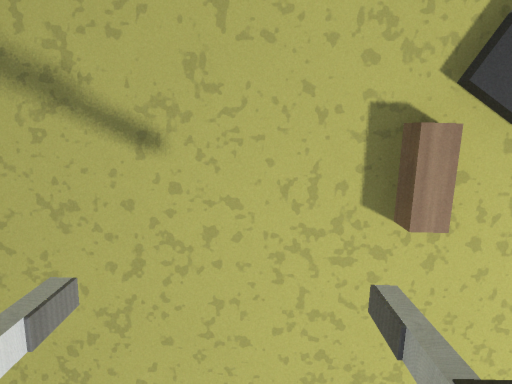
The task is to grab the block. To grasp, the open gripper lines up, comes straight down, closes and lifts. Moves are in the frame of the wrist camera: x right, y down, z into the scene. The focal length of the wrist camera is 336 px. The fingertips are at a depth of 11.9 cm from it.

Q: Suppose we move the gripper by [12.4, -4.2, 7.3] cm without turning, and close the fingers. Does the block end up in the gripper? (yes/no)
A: yes

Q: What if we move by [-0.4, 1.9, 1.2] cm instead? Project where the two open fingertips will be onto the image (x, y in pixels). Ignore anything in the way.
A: [83, 332] and [347, 338]

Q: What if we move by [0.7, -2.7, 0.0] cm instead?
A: [98, 213] and [388, 220]

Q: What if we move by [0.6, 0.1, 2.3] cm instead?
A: [122, 276] and [365, 282]
